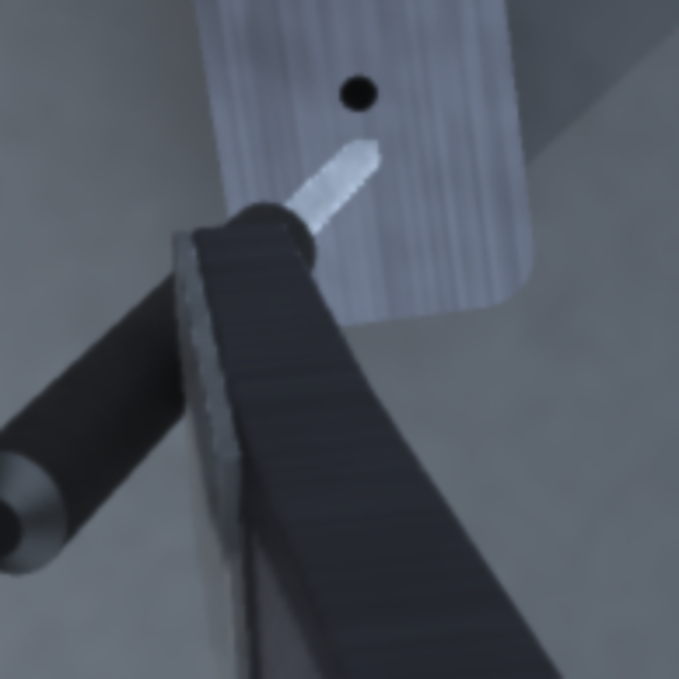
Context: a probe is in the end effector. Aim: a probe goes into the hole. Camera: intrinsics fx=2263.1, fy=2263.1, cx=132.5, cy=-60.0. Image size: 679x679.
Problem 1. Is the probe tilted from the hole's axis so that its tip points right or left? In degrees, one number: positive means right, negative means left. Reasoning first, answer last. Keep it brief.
Tip at (375, 143)
50 mm back along its center line: (201, 317)
If it were straight, that would be at (425, 389)
The difference has a component of 205.9 px left
At about 13.69 px/mm, that's 205.9 / 13.69 = 15.0 mm
Its tail end leans asin(15.0 / 50) = 17° that way, so its tip points right
Answer: +17

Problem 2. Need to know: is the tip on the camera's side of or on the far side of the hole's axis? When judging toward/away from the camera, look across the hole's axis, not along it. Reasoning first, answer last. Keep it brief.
Tip at (375, 143), hole at (358, 93)
Gap along the axis ≈ 11.0 mm
Pushed straight in, it lands at (367, 103)
Its miss has a component of 11.0 px away from the camera
Scale that way ≈ 9.58 px/mm
Offset = 11.0 / 9.58 = 1.1 mm
Answer: Far side

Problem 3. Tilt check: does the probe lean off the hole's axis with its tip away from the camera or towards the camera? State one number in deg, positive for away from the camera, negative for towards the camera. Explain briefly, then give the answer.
Tip at (375, 143)
50 mm back along its center line: (201, 317)
If it were straight, that would be at (425, 389)
The difference has a component of 93.0 px towards the camera
At about 12.53 px/mm, that's 93.0 / 12.53 = 7.4 mm
Its tail end leans asin(7.4 / 50) = 9° that way, so its tip points away from the camera
Answer: +9
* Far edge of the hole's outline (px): (362, 111)
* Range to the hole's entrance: 22.4 cm
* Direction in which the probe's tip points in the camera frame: [0.35, -0.17, 0.92]
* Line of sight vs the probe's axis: 21°
